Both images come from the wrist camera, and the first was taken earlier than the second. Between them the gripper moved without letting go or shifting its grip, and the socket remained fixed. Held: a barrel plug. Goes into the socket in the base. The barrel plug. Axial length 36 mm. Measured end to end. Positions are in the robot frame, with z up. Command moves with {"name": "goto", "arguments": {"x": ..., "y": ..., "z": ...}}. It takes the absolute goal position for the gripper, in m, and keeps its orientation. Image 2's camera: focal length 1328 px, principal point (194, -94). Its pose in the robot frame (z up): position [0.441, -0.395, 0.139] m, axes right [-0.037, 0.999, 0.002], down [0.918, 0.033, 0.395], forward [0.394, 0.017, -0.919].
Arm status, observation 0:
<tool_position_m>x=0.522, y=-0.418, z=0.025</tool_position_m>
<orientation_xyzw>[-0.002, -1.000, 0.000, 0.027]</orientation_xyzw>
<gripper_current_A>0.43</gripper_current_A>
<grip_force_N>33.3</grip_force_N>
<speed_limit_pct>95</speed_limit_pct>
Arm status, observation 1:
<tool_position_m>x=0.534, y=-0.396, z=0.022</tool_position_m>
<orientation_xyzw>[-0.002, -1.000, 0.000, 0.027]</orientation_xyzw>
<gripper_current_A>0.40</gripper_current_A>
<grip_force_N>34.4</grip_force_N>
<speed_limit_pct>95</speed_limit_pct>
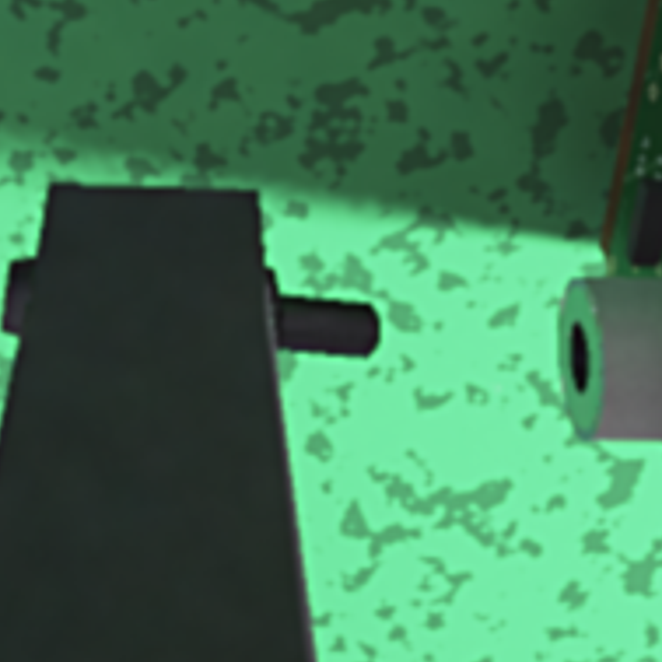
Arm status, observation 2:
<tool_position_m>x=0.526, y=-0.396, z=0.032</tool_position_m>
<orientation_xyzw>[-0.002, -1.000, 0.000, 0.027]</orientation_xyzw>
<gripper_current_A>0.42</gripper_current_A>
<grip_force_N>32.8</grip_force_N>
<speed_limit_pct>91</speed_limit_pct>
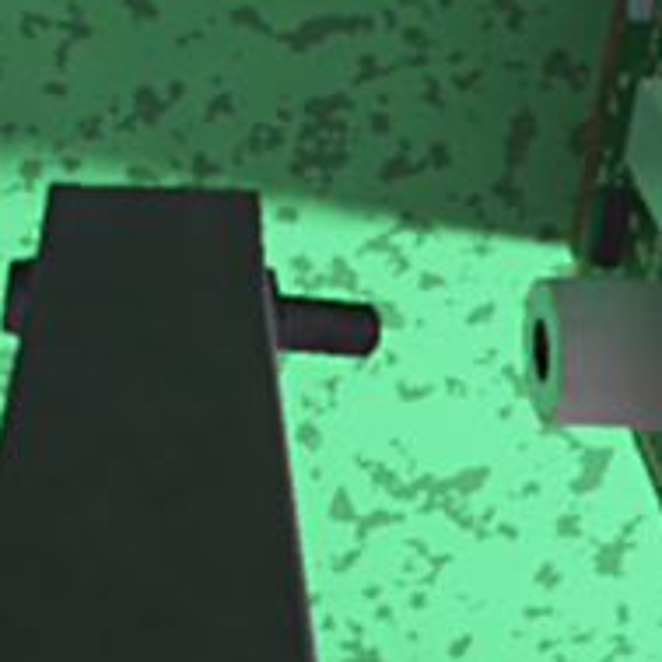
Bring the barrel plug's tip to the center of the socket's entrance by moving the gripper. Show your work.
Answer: Now at x=0.526, y=-0.396, z=0.032
Move by x=0.001, y=0.016, z=0.001
x: 0.526 + 0.001 = 0.527
y: -0.396 + 0.016 = -0.380
z: 0.032 + 0.001 = 0.033
Answer: {"name": "goto", "arguments": {"x": 0.527, "y": -0.380, "z": 0.033}}
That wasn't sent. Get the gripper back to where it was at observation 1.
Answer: {"name": "goto", "arguments": {"x": 0.534, "y": -0.396, "z": 0.022}}
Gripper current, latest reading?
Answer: 0.42 A
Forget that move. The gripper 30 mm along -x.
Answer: {"name": "goto", "arguments": {"x": 0.496, "y": -0.396, "z": 0.032}}
